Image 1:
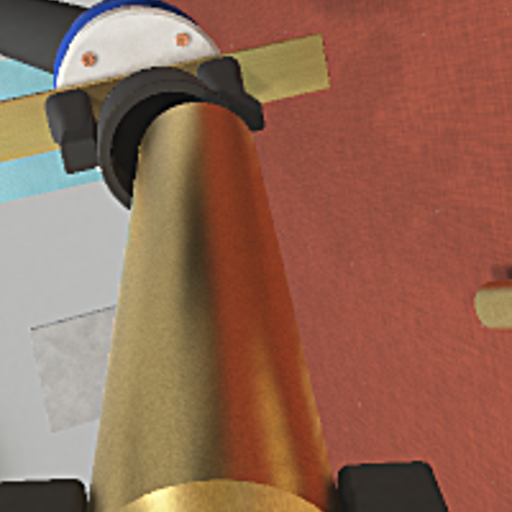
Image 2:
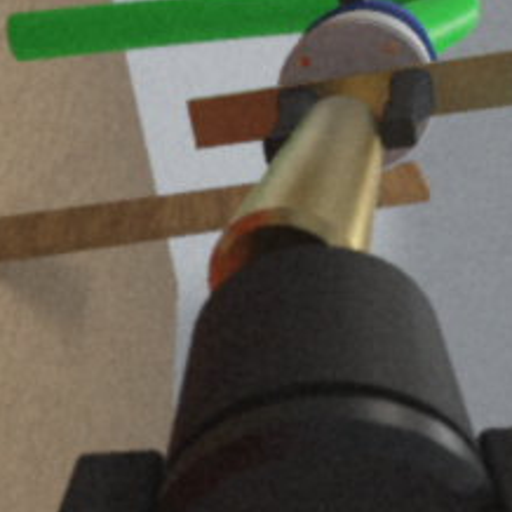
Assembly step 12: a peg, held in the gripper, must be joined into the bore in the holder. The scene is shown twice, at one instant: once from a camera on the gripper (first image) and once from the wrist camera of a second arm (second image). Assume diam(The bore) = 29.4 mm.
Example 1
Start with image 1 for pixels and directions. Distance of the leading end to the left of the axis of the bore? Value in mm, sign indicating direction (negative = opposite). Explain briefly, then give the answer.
Leading end at (197, 153), bore at (172, 151)
Gap along the axis ≈ 12.2 mm
Pushed straight in, it lands at (190, 141)
Its miss has a component of 18.4 px right
Scale that way ≈ 4.13 px/mm
Offset = 18.4 / 4.13 = 4.5 mm
So: -4.5
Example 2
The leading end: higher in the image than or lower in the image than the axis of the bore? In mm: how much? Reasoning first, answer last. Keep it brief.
Leading end at (197, 153), bore at (172, 151)
Gap along the axis ≈ 12.2 mm
Pushed straight in, it lands at (190, 141)
Its miss has a component of 9.4 px toward the top of the picture
Scale that way ≈ 4.06 px/mm
Offset = 9.4 / 4.06 = 2.3 mm
So: 2.3 mm higher
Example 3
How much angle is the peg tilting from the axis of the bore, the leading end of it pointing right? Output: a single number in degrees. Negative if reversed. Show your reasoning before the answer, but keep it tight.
Leading end at (197, 153)
50 mm back along its center line: (203, 287)
If it were straight, that would be at (245, 229)
The difference has a component of 40.5 px left
At about 6.37 px/mm, that's 40.5 / 6.37 = 6.4 mm
Its rear end leans asin(6.4 / 50) = 7° that way, so its leading end points right
So: 7
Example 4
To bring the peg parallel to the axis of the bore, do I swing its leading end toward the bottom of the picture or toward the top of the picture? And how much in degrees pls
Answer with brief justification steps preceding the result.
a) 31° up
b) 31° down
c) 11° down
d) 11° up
Leading end at (197, 153)
50 mm back along its center line: (203, 287)
If it were straight, that would be at (245, 229)
The difference has a component of 59.7 px toward the bottom of the picture
At about 6.14 px/mm, that's 59.7 / 6.14 = 9.7 mm
Its rear end leans asin(9.7 / 50) = 11° that way, so its leading end points toward the top of the picture
So: c
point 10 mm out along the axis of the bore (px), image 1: (176, 162)
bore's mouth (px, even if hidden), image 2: (316, 349)
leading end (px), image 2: (282, 289)
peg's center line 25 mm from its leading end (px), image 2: (306, 227)
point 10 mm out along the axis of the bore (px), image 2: (314, 303)
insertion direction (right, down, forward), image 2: [0.04, 0.35, -0.93]
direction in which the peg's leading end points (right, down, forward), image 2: [-0.13, 0.20, -0.97]
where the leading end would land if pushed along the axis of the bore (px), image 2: (281, 343)
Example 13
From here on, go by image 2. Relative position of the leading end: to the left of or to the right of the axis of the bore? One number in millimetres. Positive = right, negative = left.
-4.9
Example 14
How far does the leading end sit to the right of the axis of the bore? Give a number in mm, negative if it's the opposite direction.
-4.9
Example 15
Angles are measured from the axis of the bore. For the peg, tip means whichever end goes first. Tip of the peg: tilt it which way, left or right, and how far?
10° to the right
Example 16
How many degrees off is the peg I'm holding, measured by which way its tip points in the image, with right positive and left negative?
-10°
